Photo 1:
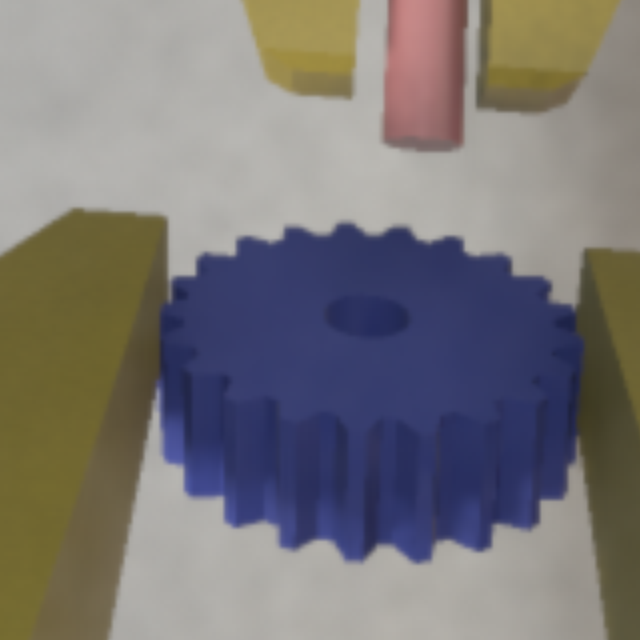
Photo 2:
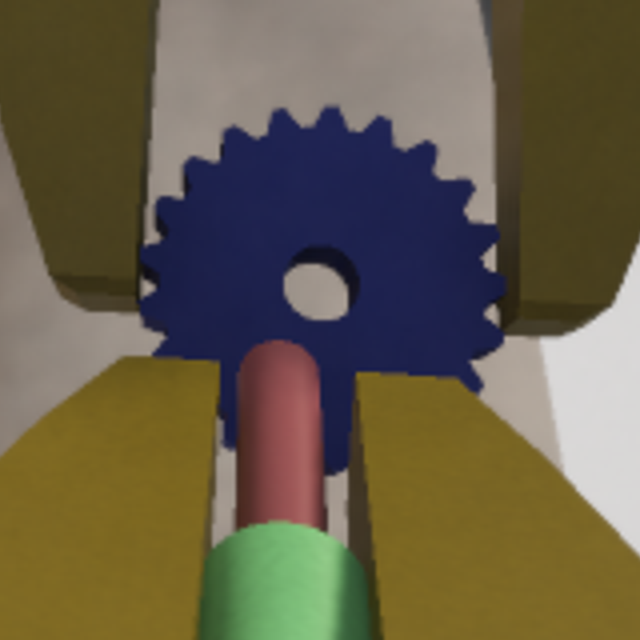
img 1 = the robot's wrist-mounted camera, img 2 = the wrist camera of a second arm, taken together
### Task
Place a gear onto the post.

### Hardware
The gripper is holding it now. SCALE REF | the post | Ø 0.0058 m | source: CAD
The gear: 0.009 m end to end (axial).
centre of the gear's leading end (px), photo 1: [366, 316]
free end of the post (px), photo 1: [422, 144]
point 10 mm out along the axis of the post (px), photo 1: [416, 283]
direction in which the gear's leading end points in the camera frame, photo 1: [-0.02, -0.95, -0.30]
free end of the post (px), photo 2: [278, 376]
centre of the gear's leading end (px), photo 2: [321, 282]
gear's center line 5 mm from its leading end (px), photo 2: [316, 291]
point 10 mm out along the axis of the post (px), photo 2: [277, 314]
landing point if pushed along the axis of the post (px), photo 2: [327, 358]
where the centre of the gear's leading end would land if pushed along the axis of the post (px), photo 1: [375, 137]
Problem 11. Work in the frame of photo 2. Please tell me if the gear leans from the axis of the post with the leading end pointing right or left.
right
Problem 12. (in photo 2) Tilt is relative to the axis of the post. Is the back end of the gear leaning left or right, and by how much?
Left, 4°
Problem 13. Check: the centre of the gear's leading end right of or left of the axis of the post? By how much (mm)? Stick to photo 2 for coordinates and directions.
right, 3.5 mm
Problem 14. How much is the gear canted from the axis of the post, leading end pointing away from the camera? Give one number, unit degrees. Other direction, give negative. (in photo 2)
-34
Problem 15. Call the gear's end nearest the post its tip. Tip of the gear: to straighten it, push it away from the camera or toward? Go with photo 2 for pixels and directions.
Away
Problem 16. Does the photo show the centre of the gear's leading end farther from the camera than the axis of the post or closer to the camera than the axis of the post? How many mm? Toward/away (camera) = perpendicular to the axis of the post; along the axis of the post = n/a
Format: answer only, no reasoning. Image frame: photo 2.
closer, 1.4 mm
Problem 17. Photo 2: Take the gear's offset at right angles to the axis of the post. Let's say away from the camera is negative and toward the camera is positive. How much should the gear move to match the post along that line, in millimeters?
-1.4 mm
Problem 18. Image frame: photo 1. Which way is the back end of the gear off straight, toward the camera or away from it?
Away from the camera, by 34°.
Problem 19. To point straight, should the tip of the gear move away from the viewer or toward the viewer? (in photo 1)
away
